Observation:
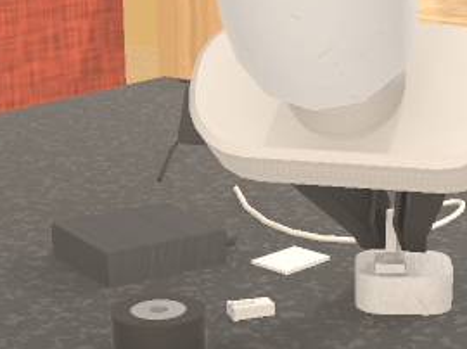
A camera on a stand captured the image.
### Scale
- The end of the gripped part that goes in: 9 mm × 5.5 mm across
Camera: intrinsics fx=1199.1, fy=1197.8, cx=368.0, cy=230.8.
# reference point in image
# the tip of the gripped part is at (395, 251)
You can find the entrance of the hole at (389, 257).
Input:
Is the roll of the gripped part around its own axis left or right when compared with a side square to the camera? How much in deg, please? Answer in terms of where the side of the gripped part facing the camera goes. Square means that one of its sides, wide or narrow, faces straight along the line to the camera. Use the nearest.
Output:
Hard to tell from this view: probably between 35.0° left and 7.0° right. A closer look or another angle would help.
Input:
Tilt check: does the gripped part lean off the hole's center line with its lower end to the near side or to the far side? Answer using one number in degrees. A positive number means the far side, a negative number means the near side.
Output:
-6.9
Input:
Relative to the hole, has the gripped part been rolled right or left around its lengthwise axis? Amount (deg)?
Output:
Can't tell exactly from this view: probably between 53.0° left and 12.0° left. I'd look again from closer, or from another side.
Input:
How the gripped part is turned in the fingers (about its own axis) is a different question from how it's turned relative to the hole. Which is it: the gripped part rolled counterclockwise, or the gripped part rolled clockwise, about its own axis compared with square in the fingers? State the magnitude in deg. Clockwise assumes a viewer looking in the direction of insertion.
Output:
Can't tell exactly from this view: probably between 52.0° clockwise and 11.0° clockwise. A closer look or another angle would help.
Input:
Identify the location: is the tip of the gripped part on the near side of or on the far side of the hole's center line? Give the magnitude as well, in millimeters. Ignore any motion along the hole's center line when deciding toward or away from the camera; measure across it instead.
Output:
Unclear from this view: probably between 1 mm to the near side and 10 mm to the far side. A closer look or another angle would help.
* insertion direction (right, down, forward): [-0.02, 0.95, 0.30]
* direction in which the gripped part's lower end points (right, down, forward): [-0.02, 0.98, 0.18]
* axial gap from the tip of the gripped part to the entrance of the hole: 2 mm
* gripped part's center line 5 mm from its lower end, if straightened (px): (395, 240)
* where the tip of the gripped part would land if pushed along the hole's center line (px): (395, 254)
